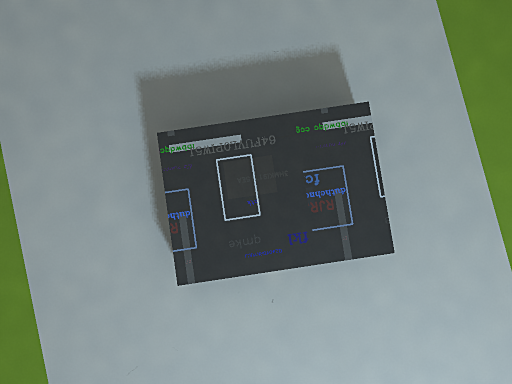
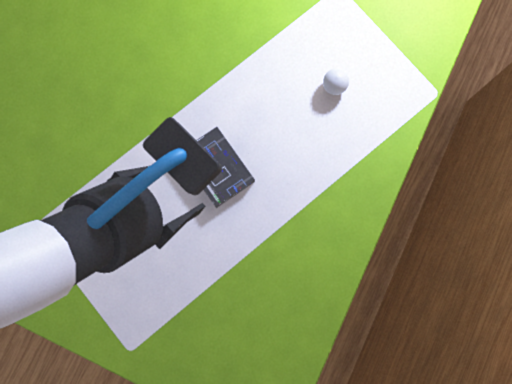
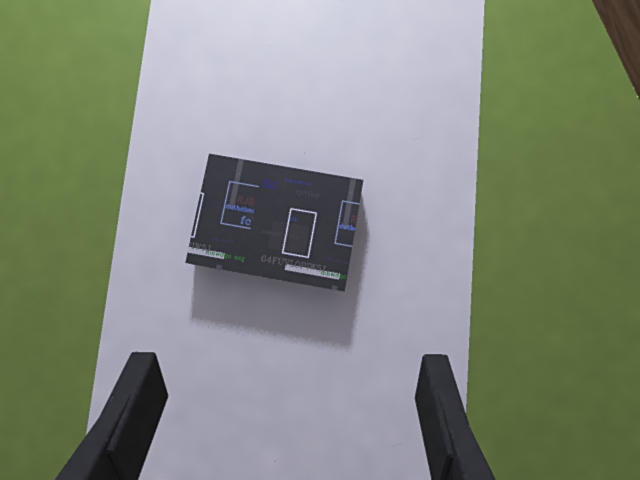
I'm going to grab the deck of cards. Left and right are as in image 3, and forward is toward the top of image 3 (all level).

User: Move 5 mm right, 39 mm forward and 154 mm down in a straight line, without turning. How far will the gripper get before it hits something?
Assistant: About 149 mm
